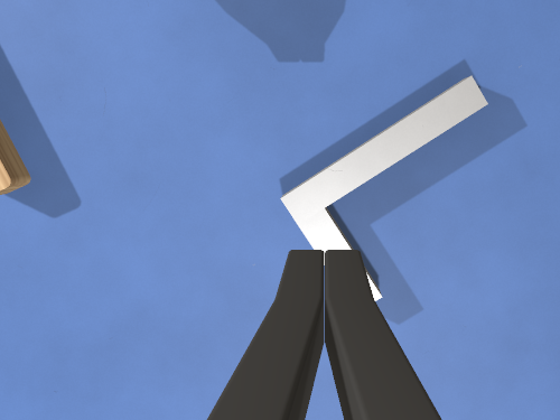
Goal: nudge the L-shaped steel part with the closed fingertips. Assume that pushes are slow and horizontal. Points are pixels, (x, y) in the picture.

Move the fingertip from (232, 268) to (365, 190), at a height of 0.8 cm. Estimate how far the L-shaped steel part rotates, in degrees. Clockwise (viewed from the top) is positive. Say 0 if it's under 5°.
0
